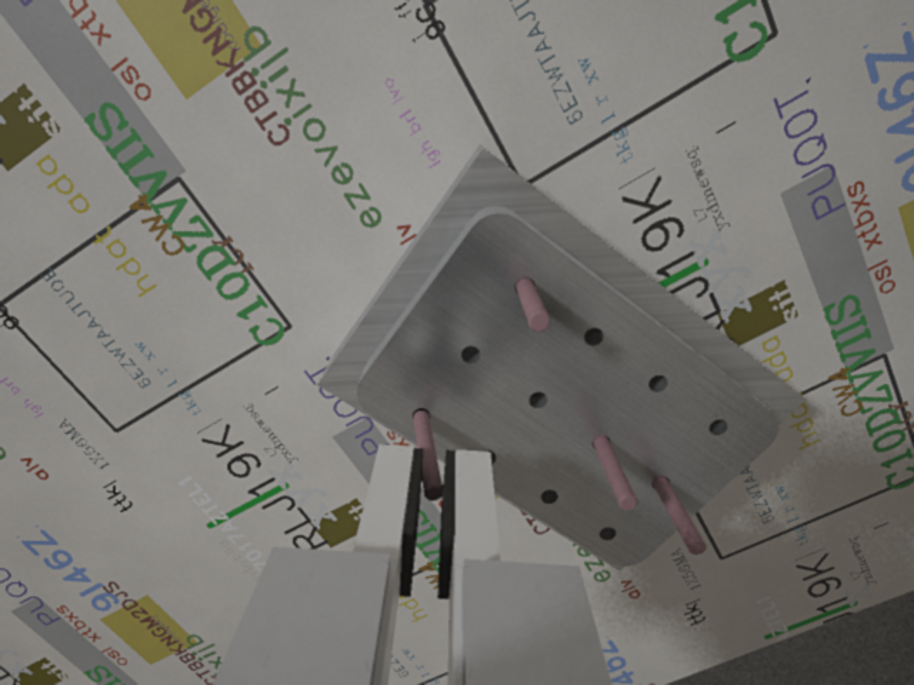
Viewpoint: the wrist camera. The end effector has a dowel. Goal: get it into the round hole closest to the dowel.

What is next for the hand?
Swing the dowel's rear end 8° left, pivoting on its tip. Then slide it straight in.
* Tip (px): (421, 416)
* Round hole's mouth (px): (421, 416)
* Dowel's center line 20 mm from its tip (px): (428, 461)
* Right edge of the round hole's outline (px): (430, 417)
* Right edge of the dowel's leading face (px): (429, 417)
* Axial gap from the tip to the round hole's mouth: 0.4 mm
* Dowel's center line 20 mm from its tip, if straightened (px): (415, 461)
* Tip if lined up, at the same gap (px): (421, 417)
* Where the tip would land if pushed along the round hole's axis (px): (421, 416)
